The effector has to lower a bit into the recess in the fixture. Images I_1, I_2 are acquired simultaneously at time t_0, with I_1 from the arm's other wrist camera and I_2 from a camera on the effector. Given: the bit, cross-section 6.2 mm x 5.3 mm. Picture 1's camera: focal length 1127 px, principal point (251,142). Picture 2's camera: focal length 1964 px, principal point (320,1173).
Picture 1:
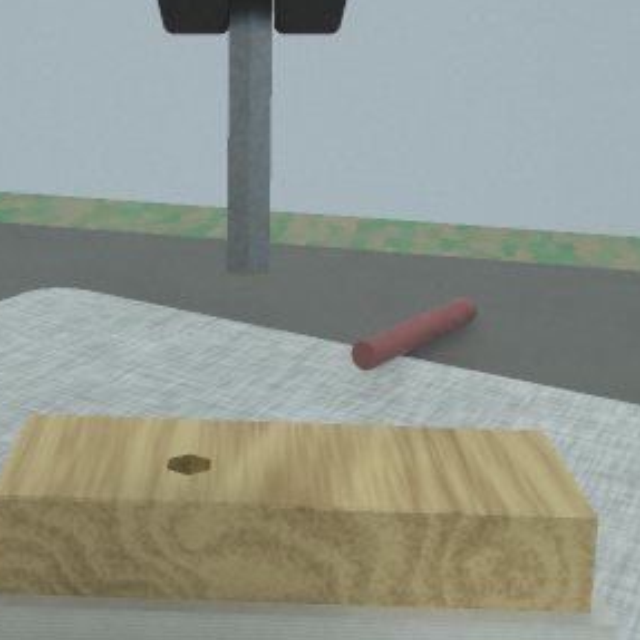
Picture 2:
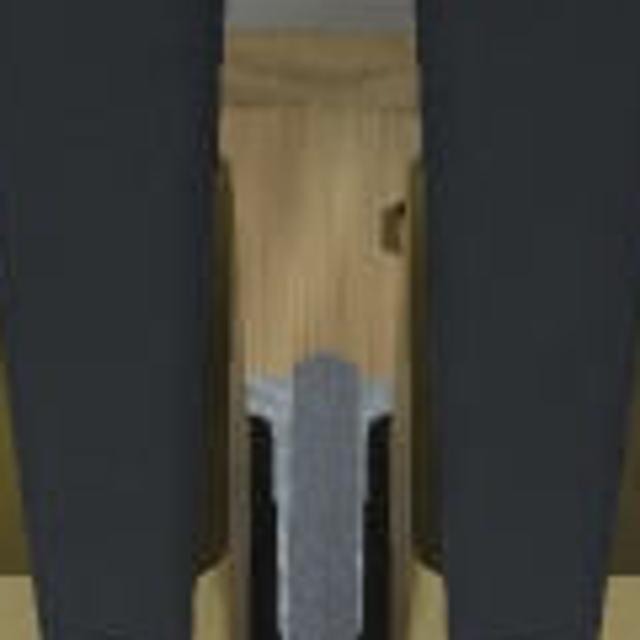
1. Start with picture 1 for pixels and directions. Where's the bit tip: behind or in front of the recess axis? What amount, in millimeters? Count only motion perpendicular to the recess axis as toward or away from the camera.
in front, 4.0 mm

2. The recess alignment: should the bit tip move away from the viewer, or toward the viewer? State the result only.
away

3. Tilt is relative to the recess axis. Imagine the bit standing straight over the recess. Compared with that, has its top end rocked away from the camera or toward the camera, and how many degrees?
Away from the camera, 4 degrees.

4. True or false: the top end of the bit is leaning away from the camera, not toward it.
True

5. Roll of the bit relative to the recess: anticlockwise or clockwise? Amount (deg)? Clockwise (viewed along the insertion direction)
0°

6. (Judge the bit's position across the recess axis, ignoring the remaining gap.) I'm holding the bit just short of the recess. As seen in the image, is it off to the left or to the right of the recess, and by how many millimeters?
To the right, 6.9 mm
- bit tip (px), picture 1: (247,273)
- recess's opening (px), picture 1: (189,464)
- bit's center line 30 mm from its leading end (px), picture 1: (250,36)
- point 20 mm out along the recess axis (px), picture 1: (193,320)
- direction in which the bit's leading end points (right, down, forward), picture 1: [-0.01, 1.00, 0.09]
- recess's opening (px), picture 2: (412,230)
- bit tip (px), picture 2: (326,378)
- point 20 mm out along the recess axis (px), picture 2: (410,364)
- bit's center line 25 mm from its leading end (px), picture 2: (322,601)
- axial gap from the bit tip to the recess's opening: 27.8 mm
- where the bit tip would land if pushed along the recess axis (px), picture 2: (336,187)
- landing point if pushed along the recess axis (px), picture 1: (240,479)

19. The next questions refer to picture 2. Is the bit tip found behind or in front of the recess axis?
in front

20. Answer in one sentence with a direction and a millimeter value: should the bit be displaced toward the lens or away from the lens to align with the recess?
It should be displaced 3.8 mm away from the lens.
